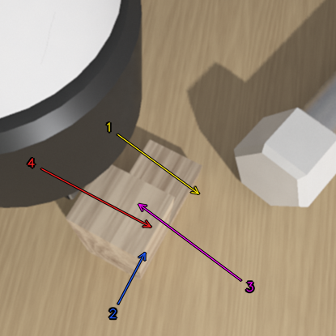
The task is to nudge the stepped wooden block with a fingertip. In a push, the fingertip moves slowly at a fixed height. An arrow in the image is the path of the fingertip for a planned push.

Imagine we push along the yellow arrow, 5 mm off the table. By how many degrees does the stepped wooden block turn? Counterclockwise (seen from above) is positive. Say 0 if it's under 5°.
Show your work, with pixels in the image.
The push goes from (117, 134) to (198, 193).
In the image, it goes mostly right.
The center of mass is at (133, 217). Projected to the push's height, it's at (134, 228).
The push's line passes above the center of mass.
Pushing right, above the center of mass, turns it clockwise.
Answer: -53
